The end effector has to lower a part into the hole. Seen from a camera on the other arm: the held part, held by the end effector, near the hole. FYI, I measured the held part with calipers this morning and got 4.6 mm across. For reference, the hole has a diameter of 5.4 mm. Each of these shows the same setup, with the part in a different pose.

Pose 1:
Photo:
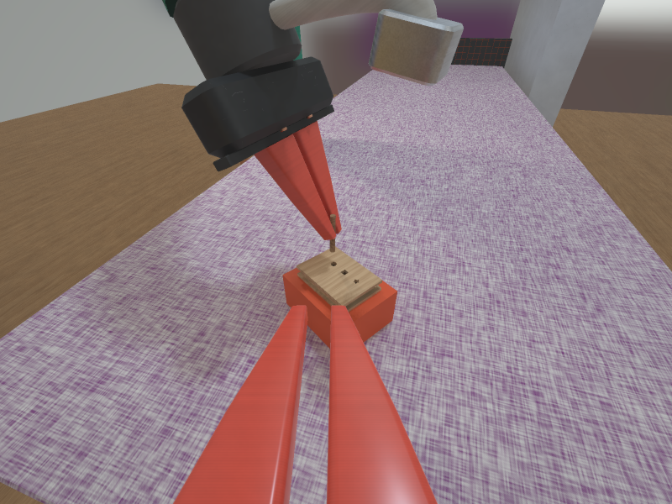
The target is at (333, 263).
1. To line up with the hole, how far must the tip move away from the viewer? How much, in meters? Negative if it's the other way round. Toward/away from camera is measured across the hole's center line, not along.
-0.004

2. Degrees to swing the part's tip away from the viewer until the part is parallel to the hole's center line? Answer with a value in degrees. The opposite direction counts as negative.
0

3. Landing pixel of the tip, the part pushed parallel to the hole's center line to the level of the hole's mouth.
(332, 261)

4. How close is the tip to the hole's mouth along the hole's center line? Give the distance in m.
0.012 m

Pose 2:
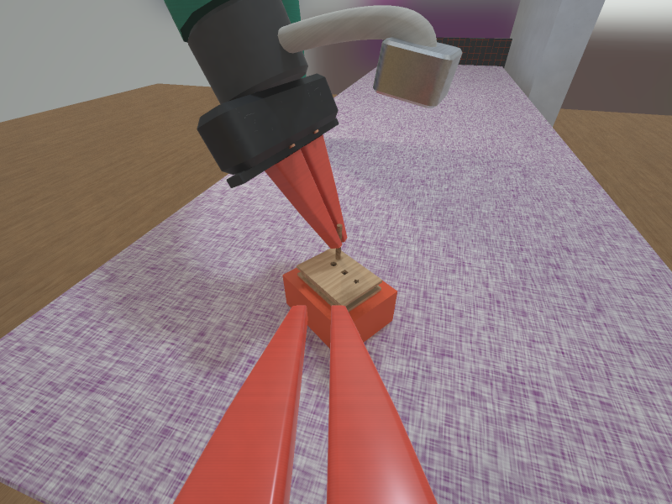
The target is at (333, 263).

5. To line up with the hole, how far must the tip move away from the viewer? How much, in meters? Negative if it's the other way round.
-0.007

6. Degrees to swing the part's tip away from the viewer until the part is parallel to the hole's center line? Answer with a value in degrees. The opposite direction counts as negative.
0

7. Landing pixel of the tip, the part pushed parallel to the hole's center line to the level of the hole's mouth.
(337, 258)

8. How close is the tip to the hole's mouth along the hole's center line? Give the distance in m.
0.000 m

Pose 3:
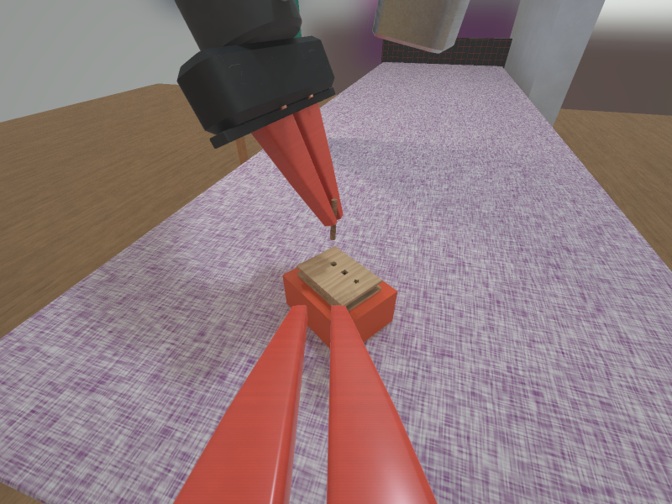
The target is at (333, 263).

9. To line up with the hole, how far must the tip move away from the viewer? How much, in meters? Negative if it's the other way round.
-0.003

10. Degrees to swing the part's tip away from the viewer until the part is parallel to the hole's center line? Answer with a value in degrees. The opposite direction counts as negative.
5

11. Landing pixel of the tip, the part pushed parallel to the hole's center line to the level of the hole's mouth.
(333, 261)

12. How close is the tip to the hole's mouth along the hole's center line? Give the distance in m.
0.024 m

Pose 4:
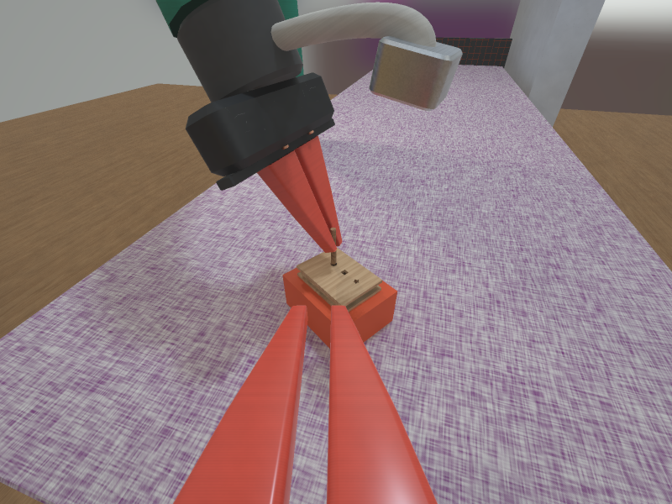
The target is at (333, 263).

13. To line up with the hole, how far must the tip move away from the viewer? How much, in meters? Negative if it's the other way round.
0.000

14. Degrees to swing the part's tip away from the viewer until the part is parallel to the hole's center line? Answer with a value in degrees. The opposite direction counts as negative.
0

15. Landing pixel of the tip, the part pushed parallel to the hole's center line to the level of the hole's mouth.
(333, 263)

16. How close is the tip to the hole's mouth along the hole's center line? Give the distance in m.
0.002 m

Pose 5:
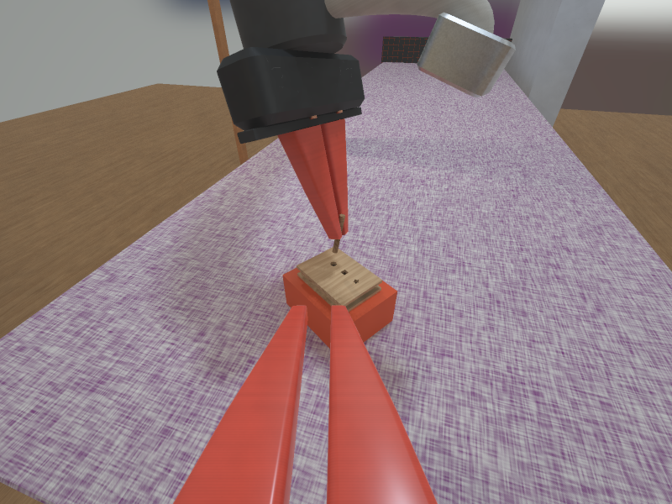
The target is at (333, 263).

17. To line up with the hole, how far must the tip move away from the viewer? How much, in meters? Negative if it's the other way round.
0.002

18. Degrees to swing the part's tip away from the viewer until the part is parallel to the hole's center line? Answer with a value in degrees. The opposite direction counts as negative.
2

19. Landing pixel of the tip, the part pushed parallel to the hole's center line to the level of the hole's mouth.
(335, 265)

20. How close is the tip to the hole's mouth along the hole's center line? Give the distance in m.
0.015 m

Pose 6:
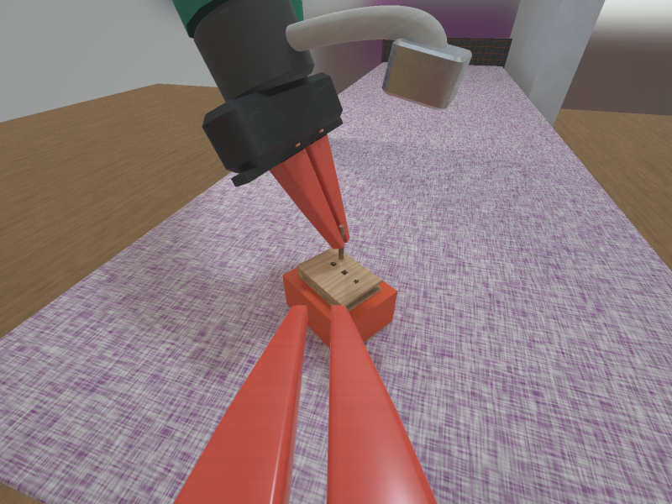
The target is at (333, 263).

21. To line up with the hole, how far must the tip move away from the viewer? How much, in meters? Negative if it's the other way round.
-0.007

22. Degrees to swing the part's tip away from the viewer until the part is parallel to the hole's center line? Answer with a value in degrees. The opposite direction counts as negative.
-3

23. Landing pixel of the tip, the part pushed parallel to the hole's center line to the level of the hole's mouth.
(341, 258)

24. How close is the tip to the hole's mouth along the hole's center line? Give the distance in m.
0.001 m

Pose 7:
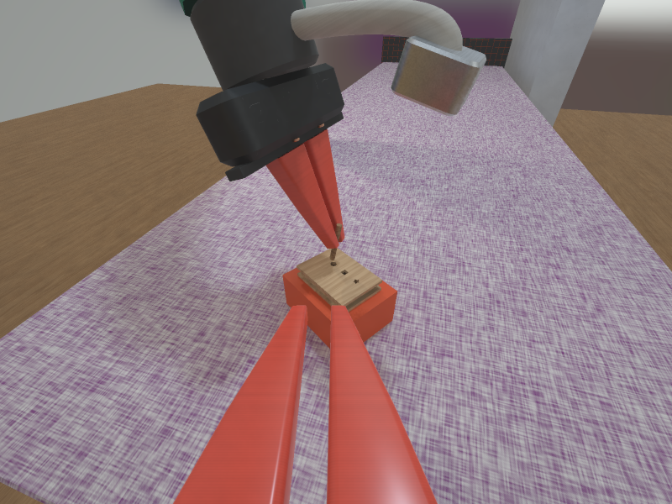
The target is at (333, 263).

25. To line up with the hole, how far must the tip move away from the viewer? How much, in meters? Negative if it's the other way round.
-0.001

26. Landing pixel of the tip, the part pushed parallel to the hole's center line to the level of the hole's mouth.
(332, 263)

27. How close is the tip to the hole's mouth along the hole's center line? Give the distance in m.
0.005 m

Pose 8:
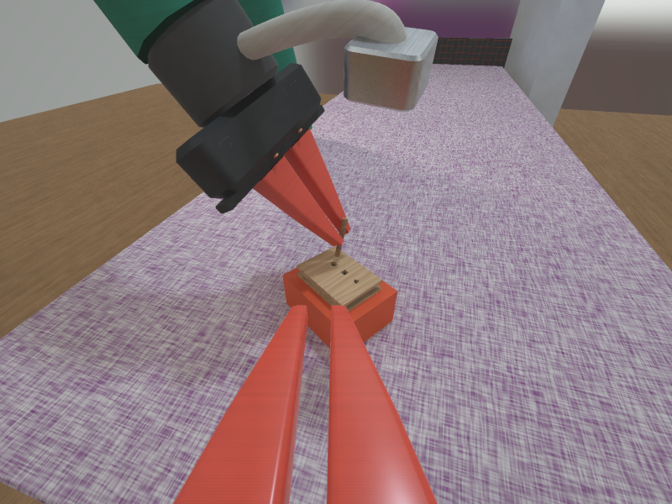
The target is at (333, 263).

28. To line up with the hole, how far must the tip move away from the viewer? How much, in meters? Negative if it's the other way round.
-0.005

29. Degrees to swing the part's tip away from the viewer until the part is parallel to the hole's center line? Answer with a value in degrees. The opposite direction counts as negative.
12

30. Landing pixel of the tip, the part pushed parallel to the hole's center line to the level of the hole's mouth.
(337, 260)

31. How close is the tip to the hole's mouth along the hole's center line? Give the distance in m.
0.005 m
